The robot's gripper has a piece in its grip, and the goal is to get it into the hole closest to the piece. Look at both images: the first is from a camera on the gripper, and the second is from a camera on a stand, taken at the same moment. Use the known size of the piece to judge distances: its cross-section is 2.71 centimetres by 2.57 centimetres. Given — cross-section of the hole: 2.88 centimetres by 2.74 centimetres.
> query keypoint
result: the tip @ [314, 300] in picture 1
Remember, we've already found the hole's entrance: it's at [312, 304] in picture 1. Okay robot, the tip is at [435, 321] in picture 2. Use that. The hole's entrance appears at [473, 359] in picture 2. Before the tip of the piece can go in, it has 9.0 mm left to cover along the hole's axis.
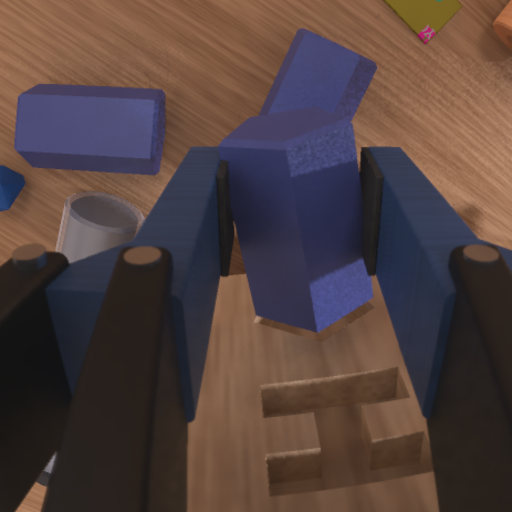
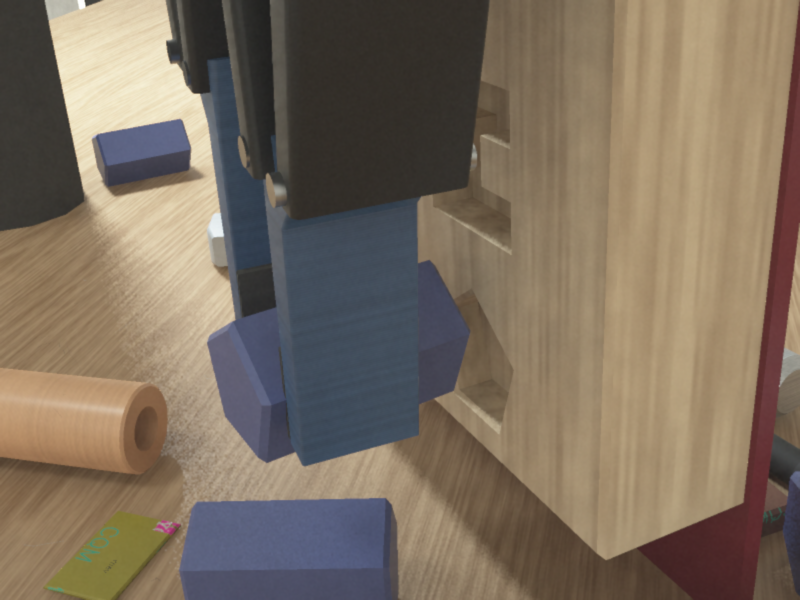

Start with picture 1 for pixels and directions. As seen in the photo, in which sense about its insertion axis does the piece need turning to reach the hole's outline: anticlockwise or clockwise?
anticlockwise

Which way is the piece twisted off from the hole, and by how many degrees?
Clockwise, 4°

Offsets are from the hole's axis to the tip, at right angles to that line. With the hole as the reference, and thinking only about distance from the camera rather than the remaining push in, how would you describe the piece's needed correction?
Further from the camera

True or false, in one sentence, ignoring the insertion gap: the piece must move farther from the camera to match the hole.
True, it must move farther from the camera.

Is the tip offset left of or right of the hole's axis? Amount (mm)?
right, 0.5 mm
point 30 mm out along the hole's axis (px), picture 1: [305, 199]
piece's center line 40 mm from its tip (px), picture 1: [286, 138]
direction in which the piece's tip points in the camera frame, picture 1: [0.17, 0.92, 0.36]
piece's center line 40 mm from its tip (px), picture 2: [251, 385]
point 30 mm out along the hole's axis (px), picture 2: [342, 399]
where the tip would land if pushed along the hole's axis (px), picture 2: [474, 310]
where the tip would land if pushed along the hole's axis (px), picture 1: [315, 330]
